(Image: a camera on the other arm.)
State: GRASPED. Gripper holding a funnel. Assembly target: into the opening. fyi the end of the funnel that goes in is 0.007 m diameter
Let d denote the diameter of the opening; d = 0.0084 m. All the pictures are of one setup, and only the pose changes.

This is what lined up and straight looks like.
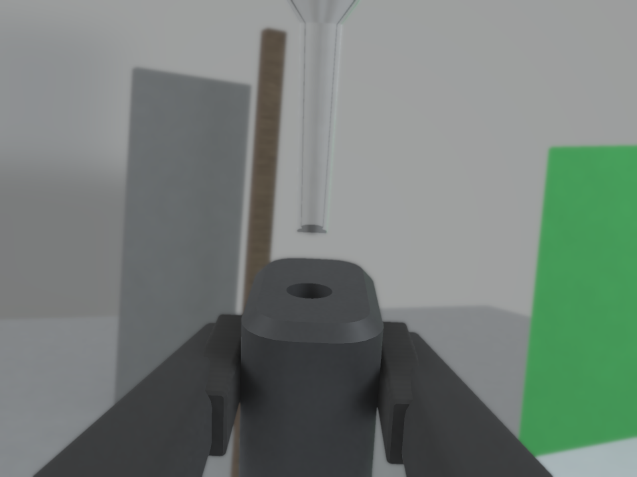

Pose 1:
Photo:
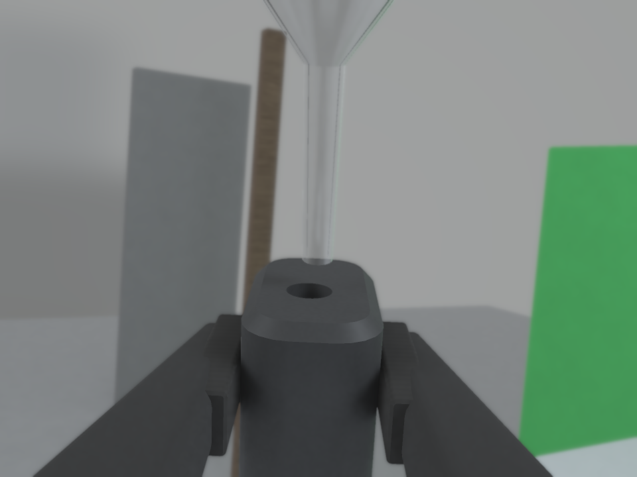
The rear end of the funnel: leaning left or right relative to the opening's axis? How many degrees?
1 deg left

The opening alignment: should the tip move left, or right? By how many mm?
1.2 mm left

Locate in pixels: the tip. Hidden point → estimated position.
[317, 259]

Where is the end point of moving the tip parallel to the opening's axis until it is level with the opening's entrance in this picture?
[316, 284]

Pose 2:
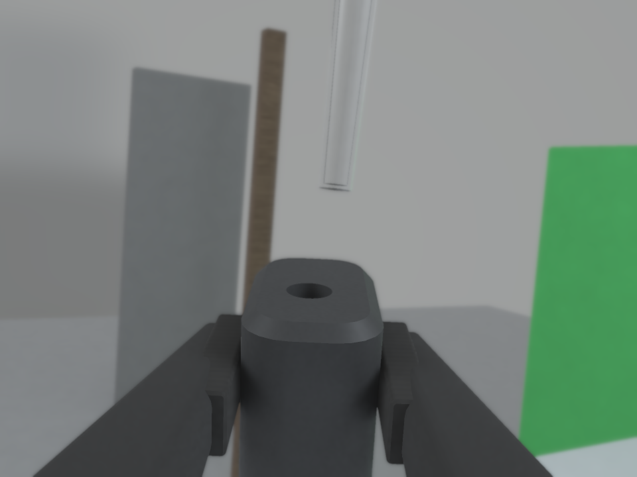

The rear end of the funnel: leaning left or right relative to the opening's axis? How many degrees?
3 deg right

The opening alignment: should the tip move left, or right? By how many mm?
3.6 mm left

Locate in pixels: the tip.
[334, 189]

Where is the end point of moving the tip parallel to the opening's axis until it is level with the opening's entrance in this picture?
[328, 302]

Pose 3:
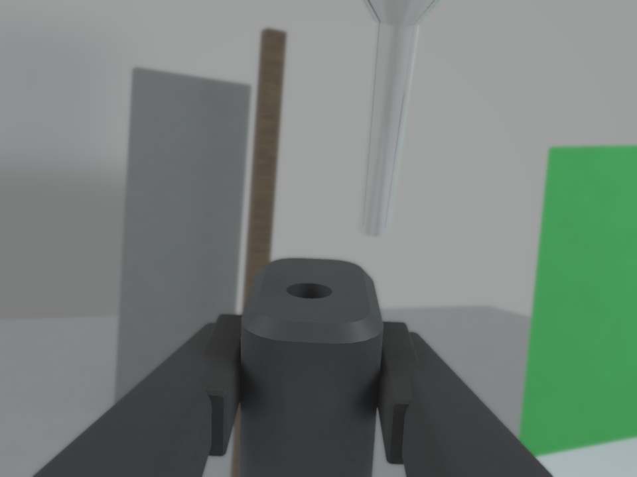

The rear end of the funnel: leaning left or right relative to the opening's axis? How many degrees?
2 deg right

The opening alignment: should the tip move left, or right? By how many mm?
10.9 mm left

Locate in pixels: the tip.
[373, 229]

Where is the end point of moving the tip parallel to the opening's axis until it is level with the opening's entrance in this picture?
[369, 294]
